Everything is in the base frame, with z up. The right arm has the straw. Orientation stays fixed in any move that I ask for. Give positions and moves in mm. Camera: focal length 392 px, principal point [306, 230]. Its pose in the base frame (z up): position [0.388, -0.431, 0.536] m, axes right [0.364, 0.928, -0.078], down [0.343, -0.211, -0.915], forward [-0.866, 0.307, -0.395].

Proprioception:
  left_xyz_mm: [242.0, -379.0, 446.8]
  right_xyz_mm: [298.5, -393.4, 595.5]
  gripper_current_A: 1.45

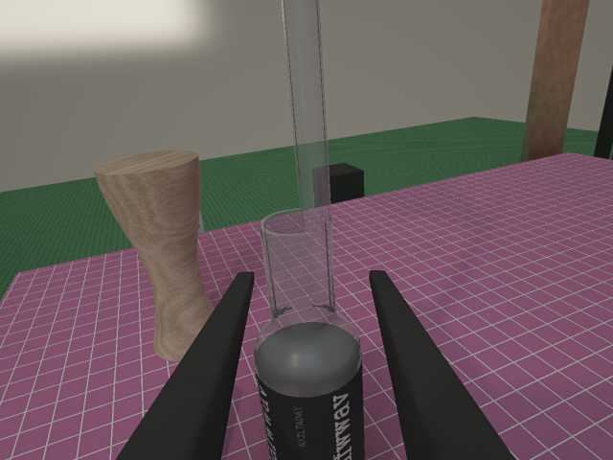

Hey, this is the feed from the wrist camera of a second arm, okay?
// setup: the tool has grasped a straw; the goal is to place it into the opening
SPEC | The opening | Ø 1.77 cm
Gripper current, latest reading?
1.45 A
